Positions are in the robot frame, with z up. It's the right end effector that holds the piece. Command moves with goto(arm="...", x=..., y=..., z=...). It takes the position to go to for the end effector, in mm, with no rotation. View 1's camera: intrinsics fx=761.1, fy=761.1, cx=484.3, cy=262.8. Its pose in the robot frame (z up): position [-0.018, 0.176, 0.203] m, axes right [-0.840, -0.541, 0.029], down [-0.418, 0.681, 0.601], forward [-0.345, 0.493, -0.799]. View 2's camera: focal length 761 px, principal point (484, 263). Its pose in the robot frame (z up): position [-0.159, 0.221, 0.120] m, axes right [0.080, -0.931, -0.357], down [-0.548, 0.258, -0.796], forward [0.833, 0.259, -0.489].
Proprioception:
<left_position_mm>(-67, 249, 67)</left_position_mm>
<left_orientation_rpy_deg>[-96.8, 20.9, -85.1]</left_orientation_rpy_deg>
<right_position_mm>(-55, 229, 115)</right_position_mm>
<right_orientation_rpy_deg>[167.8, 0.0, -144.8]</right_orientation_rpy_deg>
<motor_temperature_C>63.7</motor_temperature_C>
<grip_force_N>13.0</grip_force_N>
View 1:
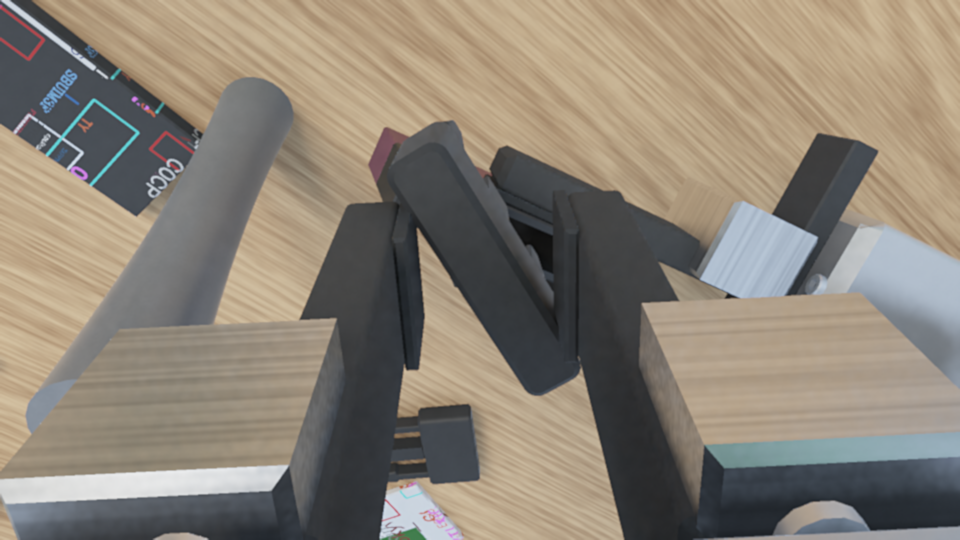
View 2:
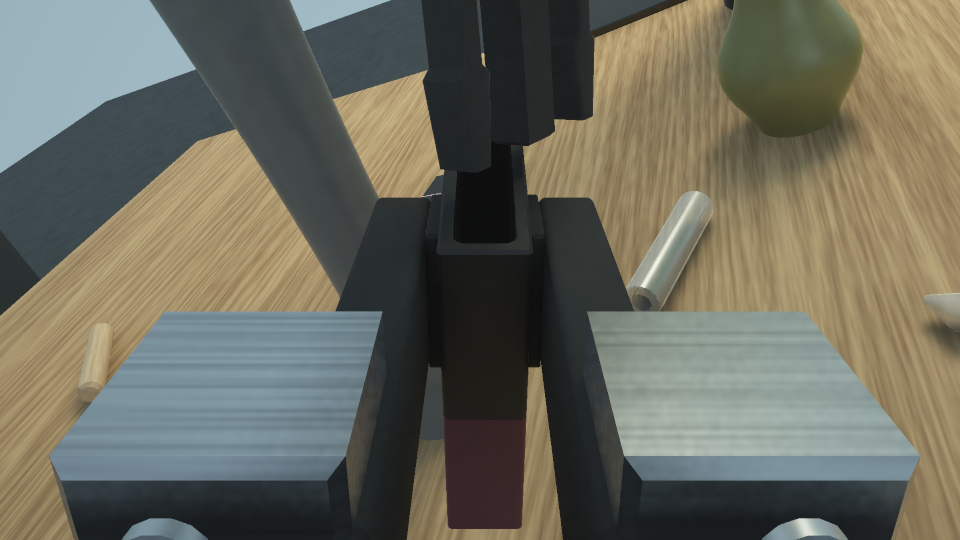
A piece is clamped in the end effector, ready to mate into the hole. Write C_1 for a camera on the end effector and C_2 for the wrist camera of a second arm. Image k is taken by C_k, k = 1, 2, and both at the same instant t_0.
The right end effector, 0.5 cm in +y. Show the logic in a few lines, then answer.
Now at (-55, 229, 115)
Move by (0, 5, 0)
x: -55 + 0 = -55
y: 229 + 5 = 234
z: 115 + 0 = 115
Answer: goto(arm="right", x=-55, y=234, z=115)
